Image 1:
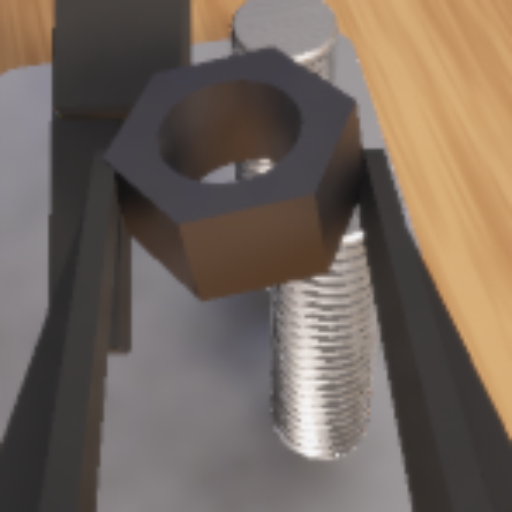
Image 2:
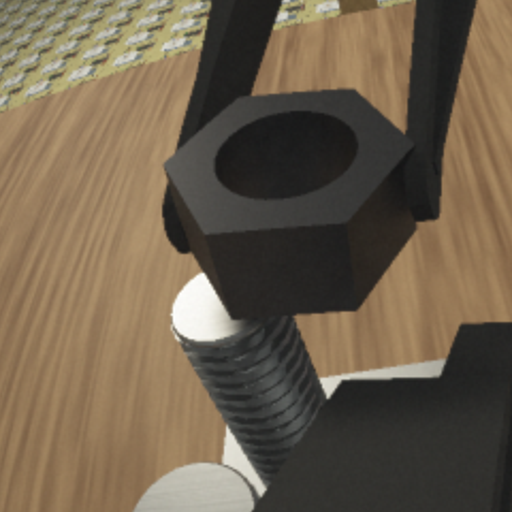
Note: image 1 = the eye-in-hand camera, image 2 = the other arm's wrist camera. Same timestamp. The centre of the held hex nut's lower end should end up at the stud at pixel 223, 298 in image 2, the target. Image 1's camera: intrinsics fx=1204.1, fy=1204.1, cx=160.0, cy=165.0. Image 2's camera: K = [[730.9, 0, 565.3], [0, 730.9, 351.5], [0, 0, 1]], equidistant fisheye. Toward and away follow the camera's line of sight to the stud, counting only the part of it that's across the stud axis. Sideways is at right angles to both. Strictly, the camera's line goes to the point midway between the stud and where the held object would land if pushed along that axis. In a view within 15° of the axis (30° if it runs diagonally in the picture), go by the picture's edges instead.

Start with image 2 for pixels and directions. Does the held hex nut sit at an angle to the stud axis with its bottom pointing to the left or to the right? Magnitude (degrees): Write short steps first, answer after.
Bottom at (300, 238)
10 mm back along its center line: (291, 189)
If it were straight, that would be at (284, 187)
The difference has a component of 5.9 px to the right
At about 6.71 px/mm, that's 5.9 / 6.71 = 0.9 mm
Its upper end leans asin(0.9 / 10) = 5° that way, so its bottom points to the left
=> Left, 5°
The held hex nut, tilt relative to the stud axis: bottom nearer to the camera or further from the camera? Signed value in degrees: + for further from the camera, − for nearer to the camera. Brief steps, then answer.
Bottom at (300, 238)
10 mm back along its center line: (291, 189)
If it were straight, that would be at (284, 187)
The difference has a component of 4.4 px nearer to the camera
At about 3.55 px/mm, that's 4.4 / 3.55 = 1.2 mm
Its upper end leans asin(1.2 / 10) = 7° that way, so its bottom points further from the camera
=> 7
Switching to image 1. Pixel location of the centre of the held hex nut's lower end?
(247, 209)
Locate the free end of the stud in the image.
(330, 192)
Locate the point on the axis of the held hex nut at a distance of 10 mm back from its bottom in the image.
(236, 163)
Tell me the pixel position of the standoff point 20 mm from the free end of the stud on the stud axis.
(334, 104)
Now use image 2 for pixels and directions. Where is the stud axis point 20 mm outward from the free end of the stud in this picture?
(180, 197)
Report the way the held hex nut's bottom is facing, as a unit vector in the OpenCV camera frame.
[-0.13, 0.61, 0.78]
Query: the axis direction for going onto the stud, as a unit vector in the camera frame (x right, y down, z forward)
[0.01, 0.66, 0.75]
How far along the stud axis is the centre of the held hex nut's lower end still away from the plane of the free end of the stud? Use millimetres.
5.0 mm
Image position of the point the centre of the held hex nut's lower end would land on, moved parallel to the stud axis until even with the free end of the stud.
(308, 262)
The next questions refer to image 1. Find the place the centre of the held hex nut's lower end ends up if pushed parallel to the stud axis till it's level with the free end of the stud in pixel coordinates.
(248, 229)
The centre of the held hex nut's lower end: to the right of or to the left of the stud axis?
Left
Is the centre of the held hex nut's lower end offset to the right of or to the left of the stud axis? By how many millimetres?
Left, 12.8 mm
